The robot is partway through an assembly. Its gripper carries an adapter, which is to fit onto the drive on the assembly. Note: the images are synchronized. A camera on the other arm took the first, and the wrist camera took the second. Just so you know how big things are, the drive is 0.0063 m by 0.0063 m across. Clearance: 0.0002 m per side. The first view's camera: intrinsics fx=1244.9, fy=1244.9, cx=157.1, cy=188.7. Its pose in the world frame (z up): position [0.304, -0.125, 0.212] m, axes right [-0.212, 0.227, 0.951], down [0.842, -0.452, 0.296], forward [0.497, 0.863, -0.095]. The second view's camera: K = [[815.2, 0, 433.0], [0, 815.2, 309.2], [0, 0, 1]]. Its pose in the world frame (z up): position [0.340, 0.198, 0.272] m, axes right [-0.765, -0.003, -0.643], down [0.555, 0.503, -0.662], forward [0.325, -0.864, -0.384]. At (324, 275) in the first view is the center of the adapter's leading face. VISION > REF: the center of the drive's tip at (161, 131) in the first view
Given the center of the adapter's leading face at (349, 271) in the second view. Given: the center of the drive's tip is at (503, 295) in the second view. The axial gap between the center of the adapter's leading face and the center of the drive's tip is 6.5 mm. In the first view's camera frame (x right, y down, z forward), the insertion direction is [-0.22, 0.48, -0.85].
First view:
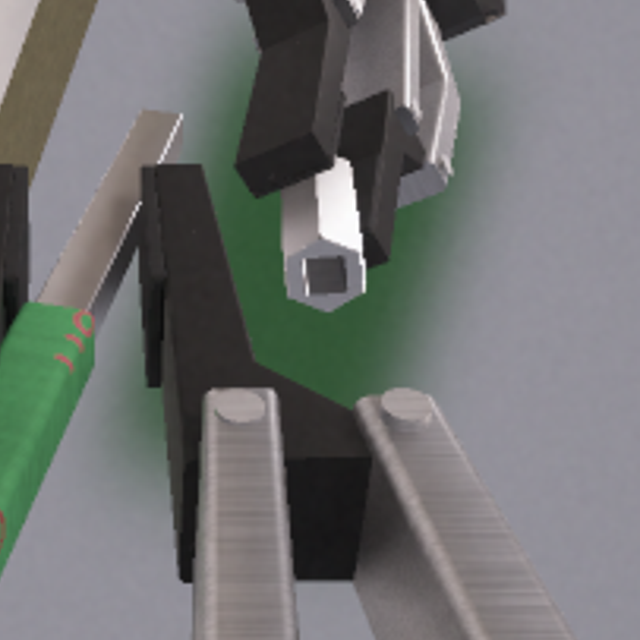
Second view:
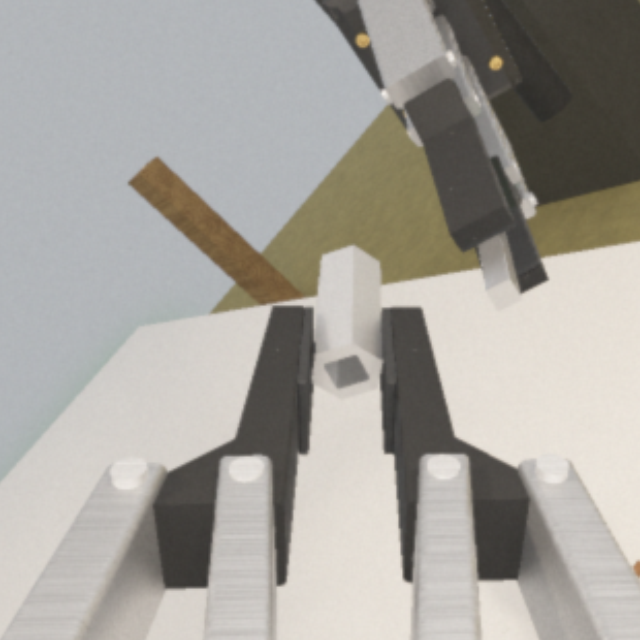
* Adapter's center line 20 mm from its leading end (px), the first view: (319, 214)
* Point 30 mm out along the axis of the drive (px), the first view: (200, 52)
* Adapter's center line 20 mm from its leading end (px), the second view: (347, 330)
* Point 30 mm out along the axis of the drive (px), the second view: (519, 368)
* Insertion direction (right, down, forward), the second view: [-0.02, -0.50, 0.87]
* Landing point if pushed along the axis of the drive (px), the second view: (351, 258)
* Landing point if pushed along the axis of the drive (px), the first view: (320, 298)
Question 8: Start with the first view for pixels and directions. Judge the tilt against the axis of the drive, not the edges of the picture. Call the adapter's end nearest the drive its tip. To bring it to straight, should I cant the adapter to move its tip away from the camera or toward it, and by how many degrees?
Tip away from the camera, 4°
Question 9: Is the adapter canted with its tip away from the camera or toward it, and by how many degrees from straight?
Tip toward the camera, 4°
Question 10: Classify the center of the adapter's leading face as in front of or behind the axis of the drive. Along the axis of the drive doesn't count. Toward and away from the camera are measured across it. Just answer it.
Behind
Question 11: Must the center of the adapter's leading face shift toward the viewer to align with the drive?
Yes
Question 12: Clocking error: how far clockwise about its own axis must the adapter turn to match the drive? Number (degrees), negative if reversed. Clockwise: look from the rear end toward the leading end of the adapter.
-10
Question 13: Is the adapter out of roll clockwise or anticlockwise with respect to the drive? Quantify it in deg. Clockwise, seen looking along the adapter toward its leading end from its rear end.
10° clockwise
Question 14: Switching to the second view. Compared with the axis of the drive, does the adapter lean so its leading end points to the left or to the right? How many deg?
2° left
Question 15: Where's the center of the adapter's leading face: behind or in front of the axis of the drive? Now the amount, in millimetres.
11 mm in front
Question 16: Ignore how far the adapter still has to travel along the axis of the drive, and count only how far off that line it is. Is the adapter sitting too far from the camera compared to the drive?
No
